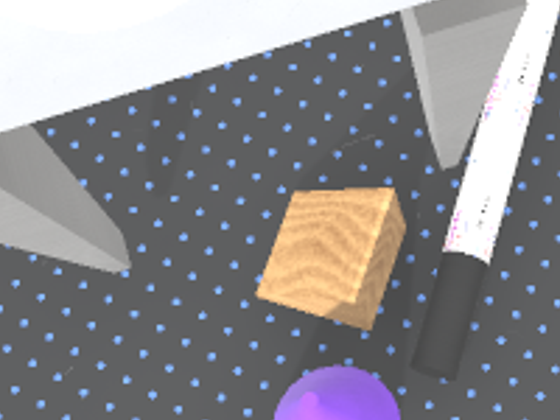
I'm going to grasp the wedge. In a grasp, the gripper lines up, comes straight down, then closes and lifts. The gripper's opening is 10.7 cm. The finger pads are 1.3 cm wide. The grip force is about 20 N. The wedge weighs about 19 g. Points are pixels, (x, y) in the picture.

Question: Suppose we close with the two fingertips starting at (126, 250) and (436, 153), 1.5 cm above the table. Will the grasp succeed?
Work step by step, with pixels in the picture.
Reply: Way in: clear.
The fingers overlap it by 0.8 cm from their tips.
They only catch its edge, so the first finger pushes it aside.
Answer: No
